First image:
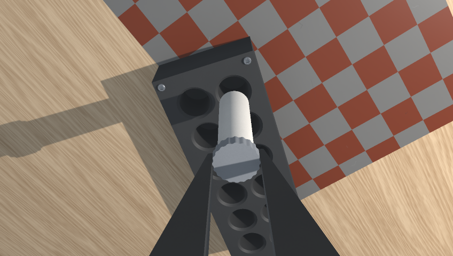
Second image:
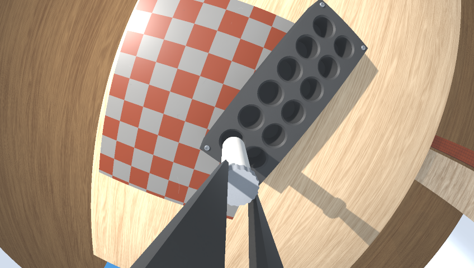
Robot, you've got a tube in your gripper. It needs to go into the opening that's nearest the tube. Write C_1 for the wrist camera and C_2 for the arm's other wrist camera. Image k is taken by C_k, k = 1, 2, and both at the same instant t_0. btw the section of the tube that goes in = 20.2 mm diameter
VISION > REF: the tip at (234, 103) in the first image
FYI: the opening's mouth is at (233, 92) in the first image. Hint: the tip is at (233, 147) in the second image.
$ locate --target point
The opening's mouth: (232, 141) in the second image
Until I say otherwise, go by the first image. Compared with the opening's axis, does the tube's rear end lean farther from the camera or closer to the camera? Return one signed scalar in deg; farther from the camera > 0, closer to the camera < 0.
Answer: 0
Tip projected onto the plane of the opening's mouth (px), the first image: (233, 93)
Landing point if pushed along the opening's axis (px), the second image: (233, 141)
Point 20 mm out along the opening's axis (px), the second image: (232, 148)

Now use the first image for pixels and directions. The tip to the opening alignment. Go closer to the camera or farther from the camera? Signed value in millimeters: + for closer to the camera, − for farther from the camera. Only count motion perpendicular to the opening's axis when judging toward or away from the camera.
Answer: +1.1
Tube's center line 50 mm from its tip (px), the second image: (235, 172)
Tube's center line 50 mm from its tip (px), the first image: (235, 142)
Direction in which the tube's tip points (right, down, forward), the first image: [0.00, -0.49, 0.87]
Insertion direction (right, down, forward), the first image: [0.00, -0.49, 0.87]

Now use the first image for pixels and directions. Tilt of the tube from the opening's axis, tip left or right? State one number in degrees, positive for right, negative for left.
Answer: 0

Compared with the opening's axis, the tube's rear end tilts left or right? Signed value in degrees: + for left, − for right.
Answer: 0
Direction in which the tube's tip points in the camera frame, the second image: [-0.05, -0.28, 0.96]
